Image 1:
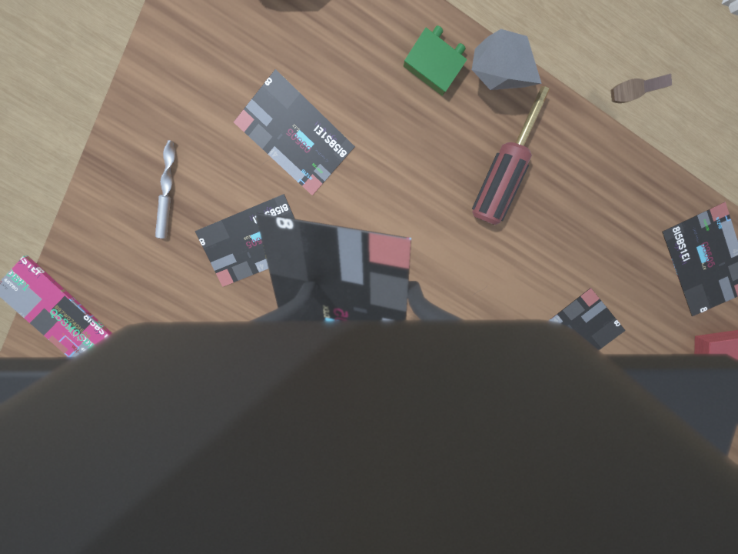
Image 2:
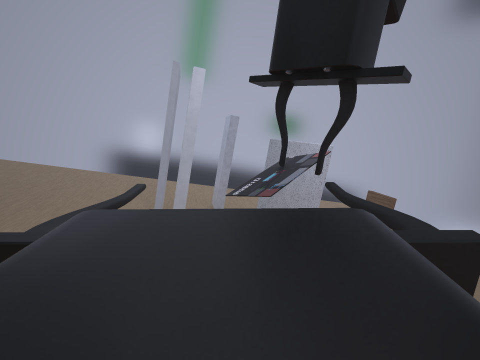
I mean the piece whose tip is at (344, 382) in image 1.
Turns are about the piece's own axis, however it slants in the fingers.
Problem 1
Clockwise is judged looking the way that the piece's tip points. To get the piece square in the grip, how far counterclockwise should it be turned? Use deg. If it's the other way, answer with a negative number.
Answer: 18

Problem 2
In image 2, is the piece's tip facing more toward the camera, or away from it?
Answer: toward

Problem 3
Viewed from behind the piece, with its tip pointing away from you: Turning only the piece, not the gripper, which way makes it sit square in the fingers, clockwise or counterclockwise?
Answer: counterclockwise

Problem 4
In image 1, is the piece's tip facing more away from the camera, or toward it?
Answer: away

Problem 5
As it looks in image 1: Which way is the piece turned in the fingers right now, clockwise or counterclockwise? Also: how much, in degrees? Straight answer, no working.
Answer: clockwise, 18°

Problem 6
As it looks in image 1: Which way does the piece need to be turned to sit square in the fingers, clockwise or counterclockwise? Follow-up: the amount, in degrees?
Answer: counterclockwise, 18°
